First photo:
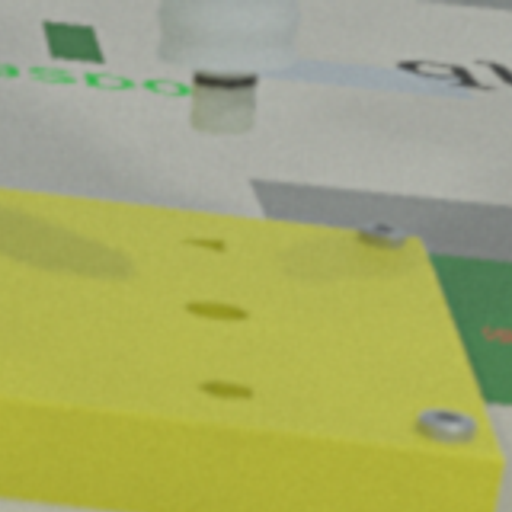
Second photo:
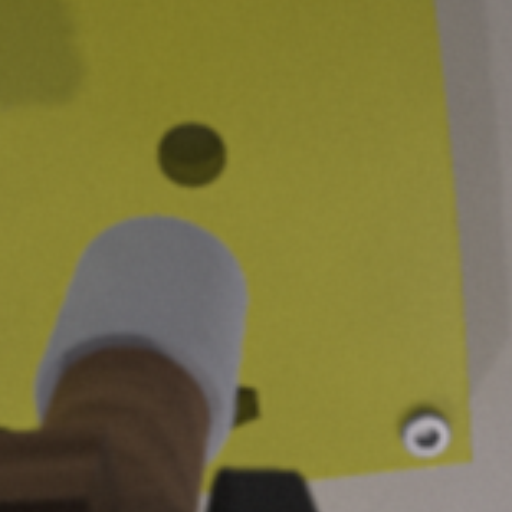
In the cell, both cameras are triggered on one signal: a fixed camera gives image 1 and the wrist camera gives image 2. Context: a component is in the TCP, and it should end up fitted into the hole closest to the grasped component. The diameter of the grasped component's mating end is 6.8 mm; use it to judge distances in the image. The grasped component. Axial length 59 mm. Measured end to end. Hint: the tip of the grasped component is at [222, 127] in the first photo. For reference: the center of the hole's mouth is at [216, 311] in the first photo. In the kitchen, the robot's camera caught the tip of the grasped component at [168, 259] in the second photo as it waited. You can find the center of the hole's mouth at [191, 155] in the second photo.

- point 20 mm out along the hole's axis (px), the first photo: [245, 130]
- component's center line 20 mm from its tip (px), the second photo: [141, 369]
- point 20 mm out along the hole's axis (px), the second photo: [192, 227]
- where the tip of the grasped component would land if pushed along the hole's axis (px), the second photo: [171, 181]
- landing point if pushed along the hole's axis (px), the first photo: [193, 314]

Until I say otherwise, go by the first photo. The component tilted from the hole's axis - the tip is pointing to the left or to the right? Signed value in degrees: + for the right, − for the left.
5

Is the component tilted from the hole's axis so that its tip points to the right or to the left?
right

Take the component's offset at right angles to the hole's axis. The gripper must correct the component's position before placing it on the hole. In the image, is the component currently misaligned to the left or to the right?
To the left

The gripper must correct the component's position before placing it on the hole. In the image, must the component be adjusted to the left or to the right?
To the right

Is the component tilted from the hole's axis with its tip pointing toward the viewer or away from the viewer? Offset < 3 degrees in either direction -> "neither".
neither

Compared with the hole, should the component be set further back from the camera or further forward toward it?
Further back

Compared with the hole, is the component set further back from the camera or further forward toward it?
Further forward

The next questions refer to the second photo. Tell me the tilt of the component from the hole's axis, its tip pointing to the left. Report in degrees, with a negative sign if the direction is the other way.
-5
